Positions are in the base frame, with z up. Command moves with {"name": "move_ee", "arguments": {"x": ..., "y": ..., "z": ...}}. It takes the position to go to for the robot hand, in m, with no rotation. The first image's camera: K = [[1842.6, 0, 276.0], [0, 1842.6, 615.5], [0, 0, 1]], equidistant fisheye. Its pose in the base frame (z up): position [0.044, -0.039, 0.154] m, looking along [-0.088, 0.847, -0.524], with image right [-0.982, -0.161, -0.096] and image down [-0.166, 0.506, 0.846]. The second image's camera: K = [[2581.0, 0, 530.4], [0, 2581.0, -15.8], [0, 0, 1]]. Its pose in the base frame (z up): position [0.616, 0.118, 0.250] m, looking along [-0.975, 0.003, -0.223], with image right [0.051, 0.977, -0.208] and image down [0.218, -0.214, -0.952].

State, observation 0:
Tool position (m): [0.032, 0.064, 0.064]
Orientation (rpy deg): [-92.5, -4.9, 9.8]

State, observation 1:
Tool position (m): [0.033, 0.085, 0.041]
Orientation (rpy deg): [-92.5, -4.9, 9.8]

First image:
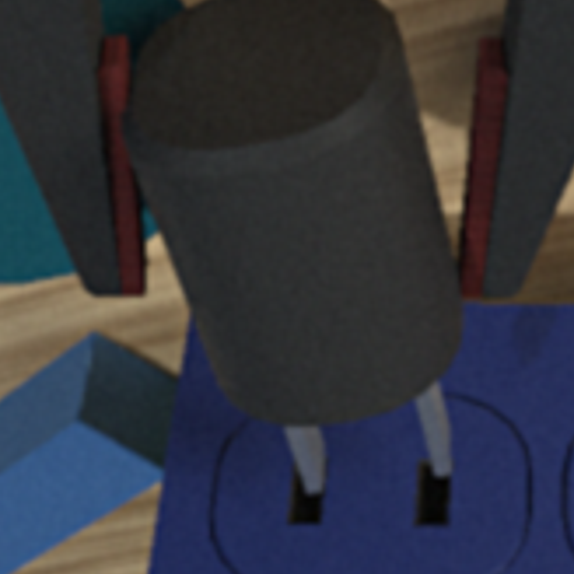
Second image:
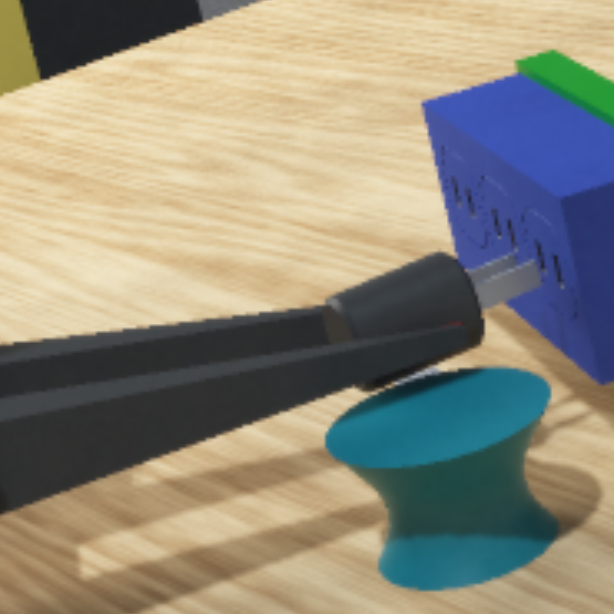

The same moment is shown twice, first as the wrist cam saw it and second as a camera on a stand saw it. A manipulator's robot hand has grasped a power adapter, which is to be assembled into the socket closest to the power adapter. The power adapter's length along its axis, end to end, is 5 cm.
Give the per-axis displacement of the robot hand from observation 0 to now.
[0.001, 0.021, -0.023]
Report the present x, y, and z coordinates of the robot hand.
[0.033, 0.085, 0.041]
